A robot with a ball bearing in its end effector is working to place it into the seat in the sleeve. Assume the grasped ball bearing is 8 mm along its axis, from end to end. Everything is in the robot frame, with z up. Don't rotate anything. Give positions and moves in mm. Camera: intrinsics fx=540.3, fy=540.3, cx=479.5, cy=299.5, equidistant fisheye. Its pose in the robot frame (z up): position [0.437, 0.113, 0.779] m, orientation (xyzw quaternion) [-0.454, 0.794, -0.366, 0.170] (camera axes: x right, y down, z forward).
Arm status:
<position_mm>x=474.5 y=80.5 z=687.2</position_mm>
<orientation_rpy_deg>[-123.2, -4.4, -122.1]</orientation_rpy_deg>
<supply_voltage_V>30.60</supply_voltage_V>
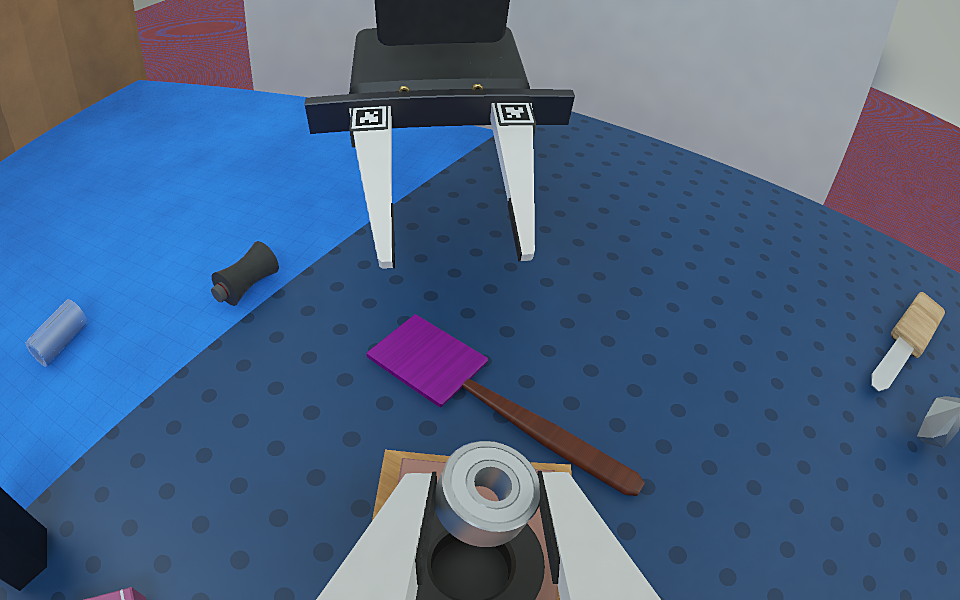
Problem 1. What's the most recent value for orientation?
[-123.2, -4.4, -122.1]

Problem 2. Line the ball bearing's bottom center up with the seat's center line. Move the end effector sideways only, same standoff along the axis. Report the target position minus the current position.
x=-1.6 y=1.5 z=0.0

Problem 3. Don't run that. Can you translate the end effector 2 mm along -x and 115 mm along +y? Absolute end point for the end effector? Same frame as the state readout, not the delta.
x=472.5 y=195.5 z=687.2
